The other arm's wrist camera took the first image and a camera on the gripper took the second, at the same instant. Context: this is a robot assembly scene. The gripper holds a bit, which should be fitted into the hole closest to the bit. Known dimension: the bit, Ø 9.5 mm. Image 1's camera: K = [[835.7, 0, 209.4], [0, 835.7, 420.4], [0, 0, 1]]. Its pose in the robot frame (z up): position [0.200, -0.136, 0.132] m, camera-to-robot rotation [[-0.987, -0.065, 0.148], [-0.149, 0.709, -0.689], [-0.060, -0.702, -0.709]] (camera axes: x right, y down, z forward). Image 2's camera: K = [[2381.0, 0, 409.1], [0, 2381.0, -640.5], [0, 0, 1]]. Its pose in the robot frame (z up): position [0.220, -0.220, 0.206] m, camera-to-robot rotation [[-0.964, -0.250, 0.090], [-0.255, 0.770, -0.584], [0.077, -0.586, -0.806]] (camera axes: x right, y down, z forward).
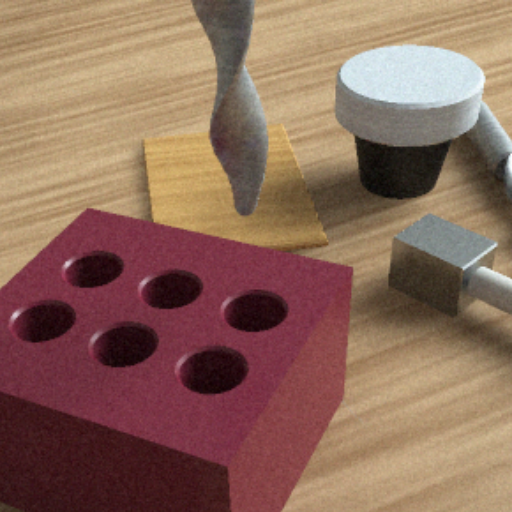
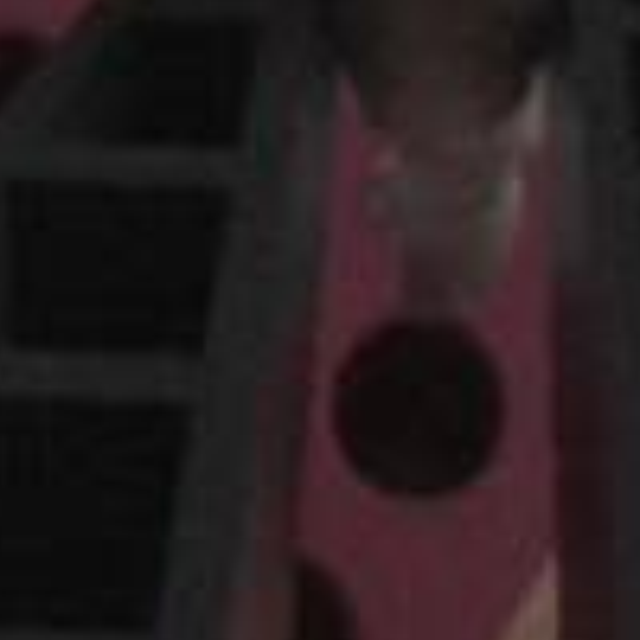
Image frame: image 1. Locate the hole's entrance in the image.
[254, 310]
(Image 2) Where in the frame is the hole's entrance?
[414, 405]
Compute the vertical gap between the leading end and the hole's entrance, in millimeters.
20 mm
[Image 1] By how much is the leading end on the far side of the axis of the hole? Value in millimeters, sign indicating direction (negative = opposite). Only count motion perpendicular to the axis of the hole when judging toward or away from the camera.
5
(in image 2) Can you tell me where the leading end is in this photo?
[436, 245]
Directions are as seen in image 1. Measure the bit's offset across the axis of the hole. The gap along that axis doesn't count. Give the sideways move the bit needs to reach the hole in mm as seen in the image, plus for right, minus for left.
+1 mm
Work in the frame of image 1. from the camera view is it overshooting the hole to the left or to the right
to the left
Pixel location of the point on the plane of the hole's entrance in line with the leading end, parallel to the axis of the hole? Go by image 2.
[410, 329]
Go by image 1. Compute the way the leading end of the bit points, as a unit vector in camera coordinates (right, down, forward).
[0.13, 0.64, 0.76]
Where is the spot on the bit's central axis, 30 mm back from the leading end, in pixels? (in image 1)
[225, 27]
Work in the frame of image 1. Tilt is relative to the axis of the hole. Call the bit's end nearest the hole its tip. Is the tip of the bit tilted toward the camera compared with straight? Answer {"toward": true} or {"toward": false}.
{"toward": false}
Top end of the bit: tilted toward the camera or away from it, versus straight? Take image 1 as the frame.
Toward
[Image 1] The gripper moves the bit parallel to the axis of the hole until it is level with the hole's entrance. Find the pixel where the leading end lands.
[249, 294]
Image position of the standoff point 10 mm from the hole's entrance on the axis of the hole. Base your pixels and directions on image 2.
[426, 369]
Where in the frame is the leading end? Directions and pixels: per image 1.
[245, 199]
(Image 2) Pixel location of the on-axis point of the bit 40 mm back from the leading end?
[441, 68]
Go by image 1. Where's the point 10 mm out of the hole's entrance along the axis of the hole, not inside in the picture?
[252, 265]
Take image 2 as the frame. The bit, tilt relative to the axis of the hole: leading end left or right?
right
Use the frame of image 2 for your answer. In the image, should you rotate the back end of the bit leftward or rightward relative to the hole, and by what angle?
Rightward, 5°
